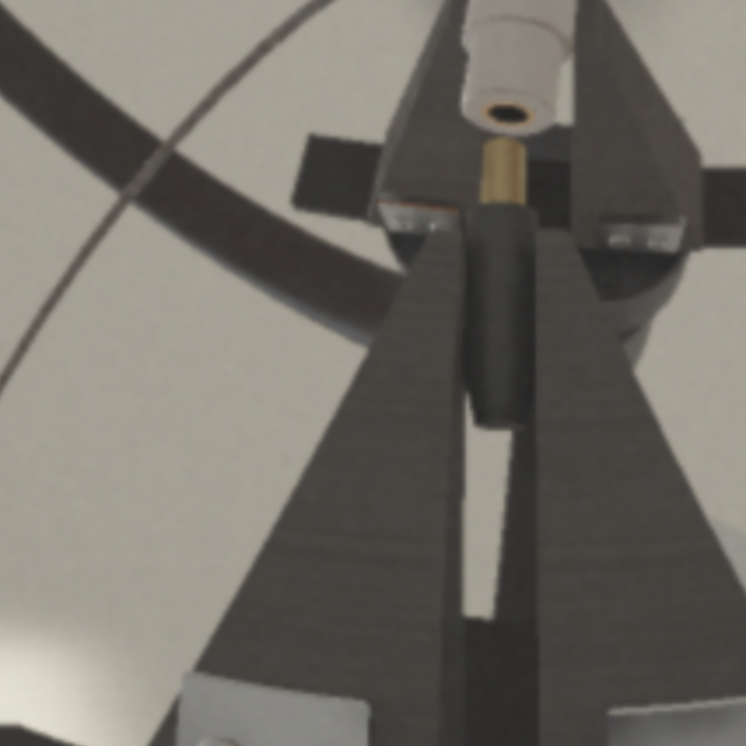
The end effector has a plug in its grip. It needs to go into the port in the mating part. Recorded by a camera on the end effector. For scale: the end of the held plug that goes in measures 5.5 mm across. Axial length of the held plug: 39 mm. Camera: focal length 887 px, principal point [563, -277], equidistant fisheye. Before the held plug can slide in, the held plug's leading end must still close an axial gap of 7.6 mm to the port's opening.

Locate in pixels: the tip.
[504, 143]

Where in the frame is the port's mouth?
[508, 114]

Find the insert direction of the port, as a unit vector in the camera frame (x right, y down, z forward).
[0.07, -0.58, 0.81]

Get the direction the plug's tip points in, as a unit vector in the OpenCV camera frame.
[-0.02, -0.54, 0.84]

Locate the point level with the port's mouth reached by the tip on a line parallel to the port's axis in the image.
[510, 95]

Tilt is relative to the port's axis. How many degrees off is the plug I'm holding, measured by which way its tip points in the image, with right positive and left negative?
-5.1°

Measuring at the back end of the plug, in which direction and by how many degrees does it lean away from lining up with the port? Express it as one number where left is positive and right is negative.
-5.1°

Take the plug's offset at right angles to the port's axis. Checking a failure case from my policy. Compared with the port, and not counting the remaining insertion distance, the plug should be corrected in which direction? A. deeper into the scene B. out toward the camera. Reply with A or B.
A

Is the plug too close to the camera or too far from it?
Too close
